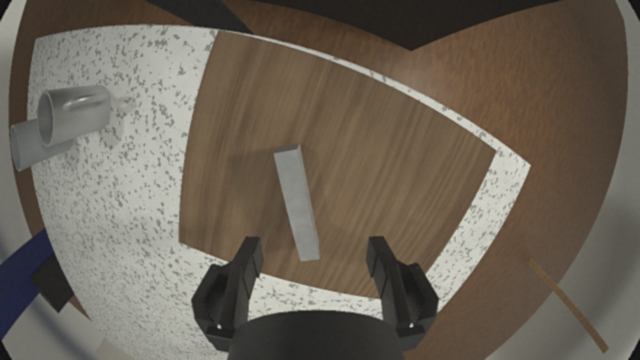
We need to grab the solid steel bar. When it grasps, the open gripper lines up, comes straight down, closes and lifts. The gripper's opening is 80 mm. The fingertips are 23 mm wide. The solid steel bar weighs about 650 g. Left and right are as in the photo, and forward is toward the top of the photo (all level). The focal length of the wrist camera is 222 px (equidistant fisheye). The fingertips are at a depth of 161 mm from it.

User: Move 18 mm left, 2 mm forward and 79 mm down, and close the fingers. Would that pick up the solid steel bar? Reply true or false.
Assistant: true

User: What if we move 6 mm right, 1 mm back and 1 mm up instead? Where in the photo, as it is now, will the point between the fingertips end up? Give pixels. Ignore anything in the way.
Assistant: [322, 251]

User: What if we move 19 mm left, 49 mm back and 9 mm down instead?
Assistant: [294, 285]
